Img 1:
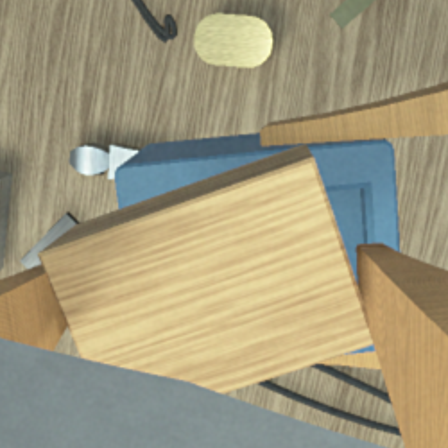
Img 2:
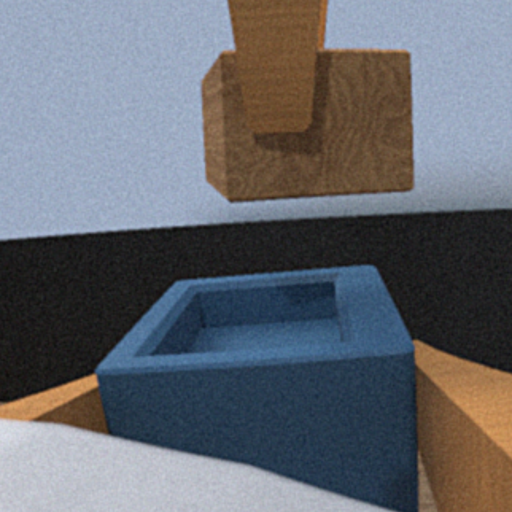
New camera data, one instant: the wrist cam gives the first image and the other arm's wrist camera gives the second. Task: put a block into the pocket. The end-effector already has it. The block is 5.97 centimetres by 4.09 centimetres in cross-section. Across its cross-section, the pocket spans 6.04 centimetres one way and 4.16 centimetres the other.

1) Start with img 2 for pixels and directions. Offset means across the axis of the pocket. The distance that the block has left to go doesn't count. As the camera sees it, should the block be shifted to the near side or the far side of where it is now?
the near side

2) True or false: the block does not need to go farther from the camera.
True

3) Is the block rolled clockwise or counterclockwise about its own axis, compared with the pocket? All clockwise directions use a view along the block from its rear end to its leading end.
Counterclockwise

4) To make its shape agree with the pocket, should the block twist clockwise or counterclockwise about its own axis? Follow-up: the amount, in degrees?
14 degrees clockwise

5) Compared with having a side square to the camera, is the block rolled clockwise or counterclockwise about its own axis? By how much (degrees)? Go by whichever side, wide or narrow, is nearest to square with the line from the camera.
12 degrees counterclockwise

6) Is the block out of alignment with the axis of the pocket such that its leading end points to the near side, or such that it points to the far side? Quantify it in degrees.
1 degree to the far side

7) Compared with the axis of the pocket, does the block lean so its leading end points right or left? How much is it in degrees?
3 degrees left

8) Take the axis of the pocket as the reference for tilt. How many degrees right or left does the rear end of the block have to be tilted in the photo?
3° left.

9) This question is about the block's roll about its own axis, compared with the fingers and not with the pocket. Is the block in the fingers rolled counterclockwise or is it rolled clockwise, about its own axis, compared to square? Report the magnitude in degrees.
16 degrees counterclockwise
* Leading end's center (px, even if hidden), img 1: (216, 262)
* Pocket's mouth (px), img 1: (264, 269)
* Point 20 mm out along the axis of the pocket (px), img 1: (263, 293)
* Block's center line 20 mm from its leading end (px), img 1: (210, 286)
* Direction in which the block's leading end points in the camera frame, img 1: [-0.01, -0.13, 0.99]
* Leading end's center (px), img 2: (294, 186)
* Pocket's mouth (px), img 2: (254, 307)
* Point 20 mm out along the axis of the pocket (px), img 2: (246, 227)
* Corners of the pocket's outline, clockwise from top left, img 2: (195, 285), (333, 274), (344, 338), (143, 353)
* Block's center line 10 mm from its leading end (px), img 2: (292, 147)
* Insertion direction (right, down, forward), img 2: [0.08, 0.98, 0.21]
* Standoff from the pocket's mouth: 28 mm
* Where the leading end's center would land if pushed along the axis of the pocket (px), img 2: (303, 293)
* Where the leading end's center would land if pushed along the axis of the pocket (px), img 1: (225, 232)
